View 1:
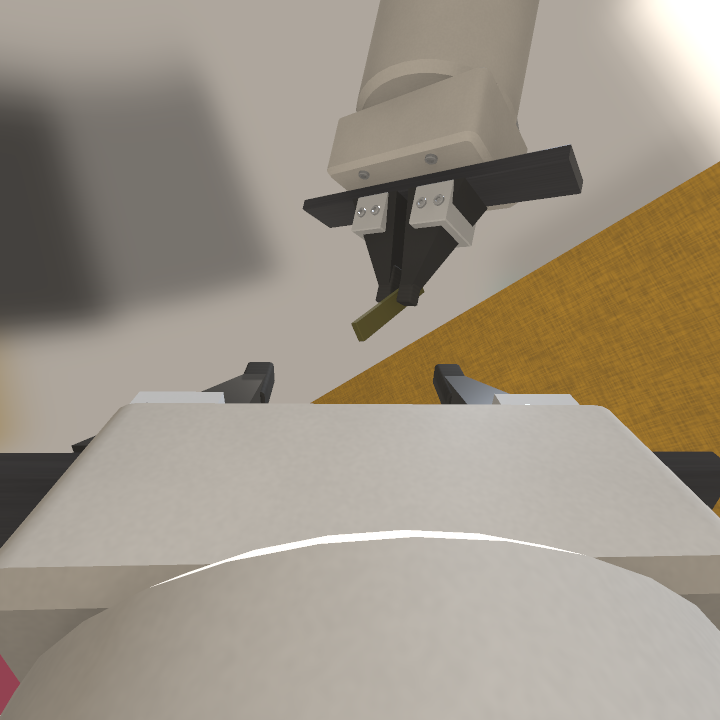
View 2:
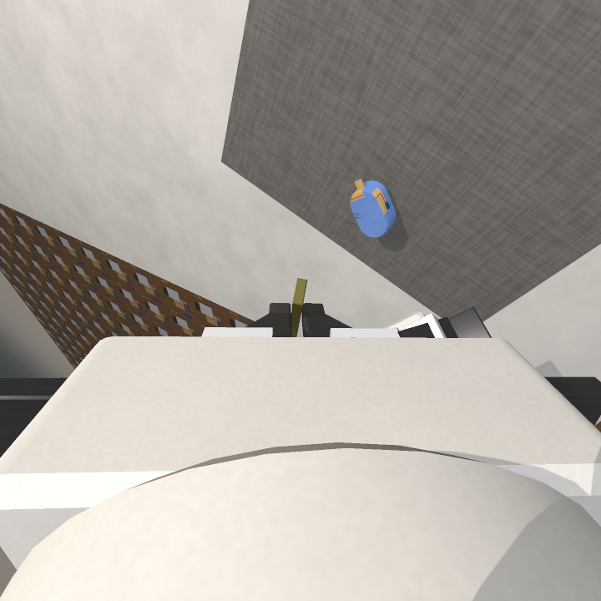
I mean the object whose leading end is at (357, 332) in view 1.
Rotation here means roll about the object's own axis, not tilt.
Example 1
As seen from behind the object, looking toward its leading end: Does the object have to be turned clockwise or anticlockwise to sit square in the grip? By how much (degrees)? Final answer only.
11 degrees anticlockwise
